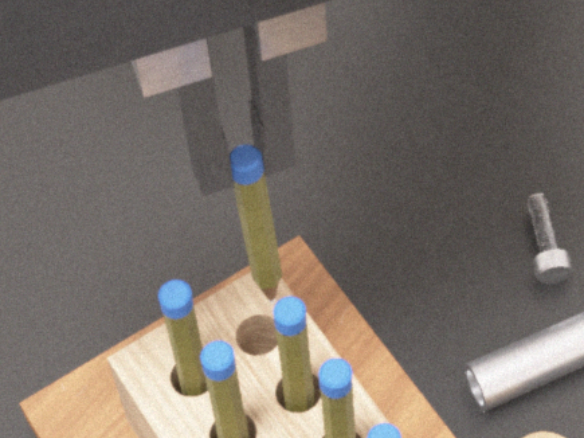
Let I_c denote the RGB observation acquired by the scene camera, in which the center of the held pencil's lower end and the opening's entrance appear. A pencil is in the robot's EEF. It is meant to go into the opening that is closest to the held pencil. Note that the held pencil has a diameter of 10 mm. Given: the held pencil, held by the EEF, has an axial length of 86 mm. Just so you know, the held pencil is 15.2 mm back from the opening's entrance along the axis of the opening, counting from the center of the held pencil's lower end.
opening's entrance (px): [258, 335]
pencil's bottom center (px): [272, 303]
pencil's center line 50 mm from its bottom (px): [257, 222]
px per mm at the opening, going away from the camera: 2.6
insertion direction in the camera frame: [-0.04, 0.65, 0.76]
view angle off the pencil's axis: 31°
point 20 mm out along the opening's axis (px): [254, 306]
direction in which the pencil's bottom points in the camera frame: [0.00, 0.66, 0.75]
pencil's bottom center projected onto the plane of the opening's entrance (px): [275, 324]
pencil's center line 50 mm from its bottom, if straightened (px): [262, 225]
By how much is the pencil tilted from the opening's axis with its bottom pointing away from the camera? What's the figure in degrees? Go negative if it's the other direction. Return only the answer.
-2
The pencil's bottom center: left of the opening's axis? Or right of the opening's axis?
right
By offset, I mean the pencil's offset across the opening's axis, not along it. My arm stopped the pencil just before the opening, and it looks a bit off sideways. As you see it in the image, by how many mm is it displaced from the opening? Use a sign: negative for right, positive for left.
-6.3 mm
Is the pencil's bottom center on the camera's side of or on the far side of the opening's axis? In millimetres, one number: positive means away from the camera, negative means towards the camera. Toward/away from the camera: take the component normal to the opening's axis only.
+2.8
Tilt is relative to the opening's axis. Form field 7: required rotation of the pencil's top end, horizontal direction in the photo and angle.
Right, 2°
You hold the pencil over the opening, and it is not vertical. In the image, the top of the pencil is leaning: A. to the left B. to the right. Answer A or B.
A
